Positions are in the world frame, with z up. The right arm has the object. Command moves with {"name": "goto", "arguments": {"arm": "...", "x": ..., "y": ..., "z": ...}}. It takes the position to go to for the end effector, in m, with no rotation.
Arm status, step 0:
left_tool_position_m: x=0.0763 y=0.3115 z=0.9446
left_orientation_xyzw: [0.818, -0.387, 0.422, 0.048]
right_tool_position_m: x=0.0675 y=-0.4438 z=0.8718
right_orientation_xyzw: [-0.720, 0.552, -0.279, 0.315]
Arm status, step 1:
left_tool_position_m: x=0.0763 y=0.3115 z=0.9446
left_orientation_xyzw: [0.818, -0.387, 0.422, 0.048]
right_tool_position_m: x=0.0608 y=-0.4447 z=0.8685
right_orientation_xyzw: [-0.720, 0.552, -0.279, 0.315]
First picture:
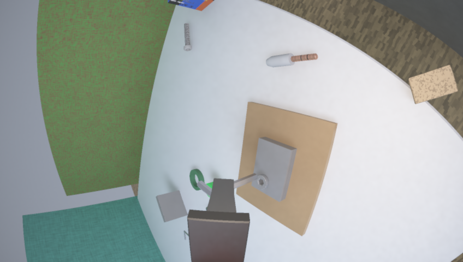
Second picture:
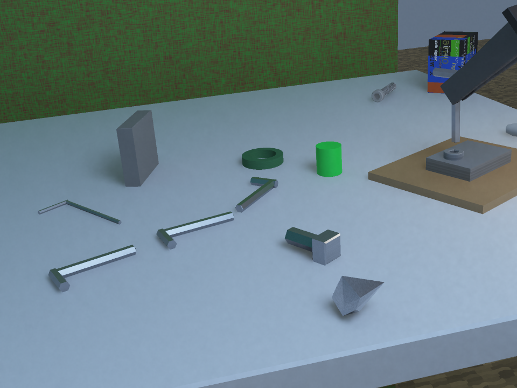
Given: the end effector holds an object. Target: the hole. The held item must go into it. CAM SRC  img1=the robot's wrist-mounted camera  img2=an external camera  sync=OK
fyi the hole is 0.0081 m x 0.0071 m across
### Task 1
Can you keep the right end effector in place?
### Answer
{"name": "goto", "arguments": {"arm": "right", "x": 0.0608, "y": -0.4447, "z": 0.8685}}
